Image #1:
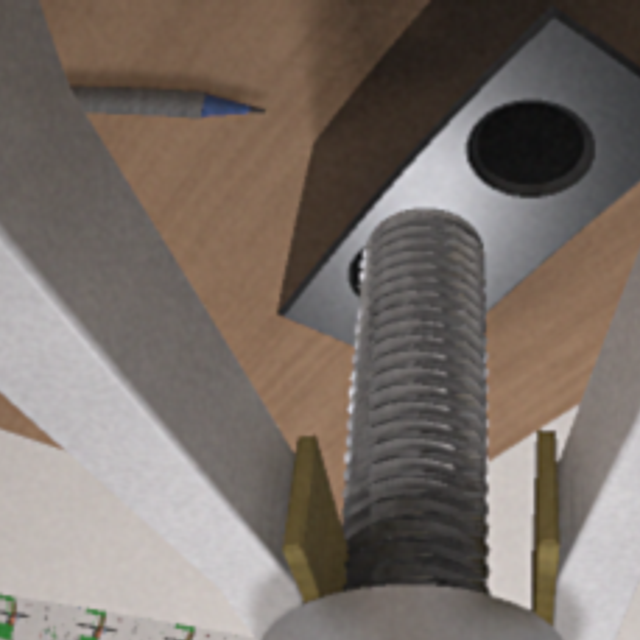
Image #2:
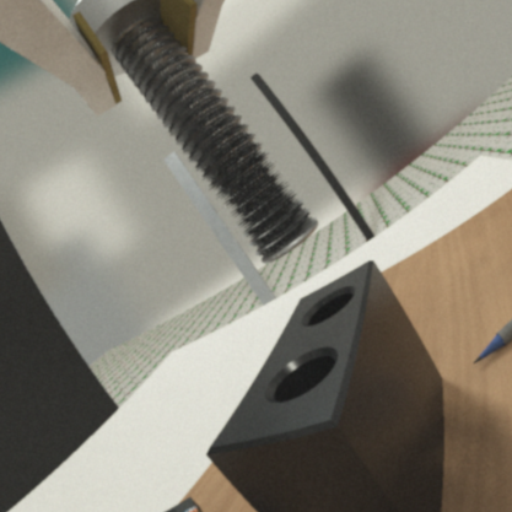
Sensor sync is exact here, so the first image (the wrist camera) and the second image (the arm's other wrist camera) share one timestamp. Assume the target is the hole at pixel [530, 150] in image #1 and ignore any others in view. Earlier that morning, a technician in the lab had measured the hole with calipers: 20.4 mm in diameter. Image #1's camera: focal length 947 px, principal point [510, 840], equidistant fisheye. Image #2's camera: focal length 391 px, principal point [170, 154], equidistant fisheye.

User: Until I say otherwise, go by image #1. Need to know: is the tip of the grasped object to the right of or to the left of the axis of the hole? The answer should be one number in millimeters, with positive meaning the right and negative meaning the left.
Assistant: -18

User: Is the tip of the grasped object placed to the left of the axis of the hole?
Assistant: yes

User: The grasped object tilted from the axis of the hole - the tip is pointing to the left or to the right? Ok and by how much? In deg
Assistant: 1° left

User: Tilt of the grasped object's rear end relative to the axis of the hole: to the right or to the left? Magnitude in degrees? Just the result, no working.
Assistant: 1° right

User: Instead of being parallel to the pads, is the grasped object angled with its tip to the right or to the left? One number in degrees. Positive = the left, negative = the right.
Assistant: 1

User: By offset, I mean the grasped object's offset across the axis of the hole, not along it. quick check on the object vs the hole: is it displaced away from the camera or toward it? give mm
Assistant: toward the camera, 2 mm

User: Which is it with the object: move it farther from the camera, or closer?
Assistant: Move it farther from the camera, 2 mm.
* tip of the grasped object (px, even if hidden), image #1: [424, 249]
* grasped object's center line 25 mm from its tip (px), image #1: [420, 353]
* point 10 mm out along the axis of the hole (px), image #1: [532, 178]
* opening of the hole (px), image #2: [300, 374]
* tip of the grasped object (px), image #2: [291, 244]
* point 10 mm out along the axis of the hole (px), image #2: [283, 348]
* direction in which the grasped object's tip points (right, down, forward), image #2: [0.57, 0.80, -0.21]
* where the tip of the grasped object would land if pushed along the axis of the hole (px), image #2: [353, 336]
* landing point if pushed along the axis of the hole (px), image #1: [432, 142]
